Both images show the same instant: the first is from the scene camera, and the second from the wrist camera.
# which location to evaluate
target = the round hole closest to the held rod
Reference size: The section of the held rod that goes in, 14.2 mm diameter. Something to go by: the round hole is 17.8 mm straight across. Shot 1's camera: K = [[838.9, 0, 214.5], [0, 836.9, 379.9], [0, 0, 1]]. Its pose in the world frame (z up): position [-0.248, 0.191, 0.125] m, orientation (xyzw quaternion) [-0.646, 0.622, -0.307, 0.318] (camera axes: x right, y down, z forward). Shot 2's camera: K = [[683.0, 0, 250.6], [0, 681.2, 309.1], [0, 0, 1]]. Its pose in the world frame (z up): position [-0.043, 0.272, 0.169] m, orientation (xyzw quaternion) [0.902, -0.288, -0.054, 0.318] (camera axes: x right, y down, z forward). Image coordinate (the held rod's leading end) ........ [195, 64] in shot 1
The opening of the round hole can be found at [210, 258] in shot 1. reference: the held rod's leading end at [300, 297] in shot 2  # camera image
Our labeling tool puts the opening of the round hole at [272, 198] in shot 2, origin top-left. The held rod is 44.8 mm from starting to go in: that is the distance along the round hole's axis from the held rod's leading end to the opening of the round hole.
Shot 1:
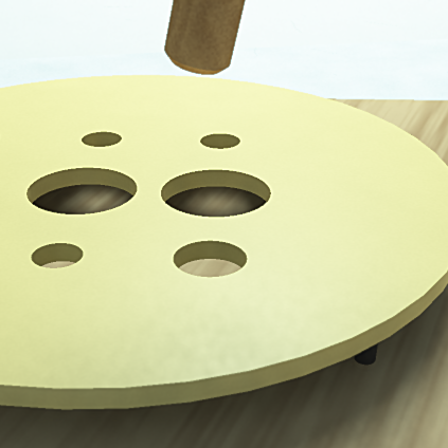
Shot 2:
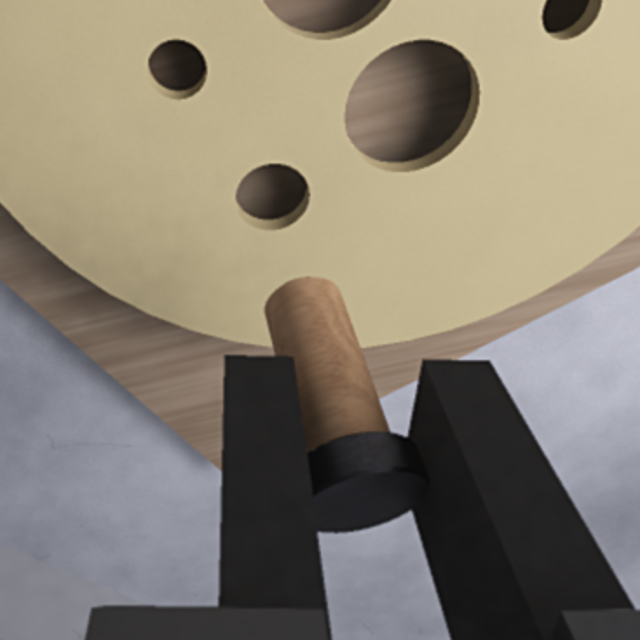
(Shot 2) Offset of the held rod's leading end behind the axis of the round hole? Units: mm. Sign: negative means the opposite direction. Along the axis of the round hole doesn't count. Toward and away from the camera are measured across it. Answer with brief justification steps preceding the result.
Shot 2: leading end at [300, 297], round hole at [272, 198]
Shot 1: leading end at [195, 64], round hole at [210, 258]
Let g be the gap along the axis, d the offset away from shot 2's camera, and s the offset to the right in shot 2
s ≈ 0.9 mm
In shot 2 it looks 18.5 mm out along the axis: 0.48 g + 0.88 d = 18.5
In shot 1 it looks 40.1 mm out along the axis: 0.87 g - 0.19 d + 0.45 s = 40.1
Solving: g = 44.9 mm, d = -3.5 mm
So: -3.5

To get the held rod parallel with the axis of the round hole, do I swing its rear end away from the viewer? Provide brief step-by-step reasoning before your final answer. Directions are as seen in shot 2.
If it were straight, the held rod would be seen about 37° from end-on
It's seen about 50° from end-on
Its rear end leans 50 - 37 = 13° away from the viewer, so its leading end points toward the viewer
So: No
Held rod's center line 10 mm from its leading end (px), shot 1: [205, 15]
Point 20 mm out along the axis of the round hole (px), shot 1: [209, 179]
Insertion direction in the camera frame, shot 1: [0.00, 0.79, 0.61]
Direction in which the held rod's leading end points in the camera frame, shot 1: [-0.22, 0.75, 0.63]
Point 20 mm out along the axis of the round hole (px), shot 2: [283, 242]
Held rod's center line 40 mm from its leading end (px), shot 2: [363, 501]
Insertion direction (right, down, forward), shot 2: [-0.08, -0.60, 0.79]
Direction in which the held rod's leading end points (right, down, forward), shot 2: [-0.18, -0.75, 0.64]
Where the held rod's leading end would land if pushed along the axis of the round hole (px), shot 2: [273, 184]
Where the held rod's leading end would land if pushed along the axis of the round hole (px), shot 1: [198, 253]
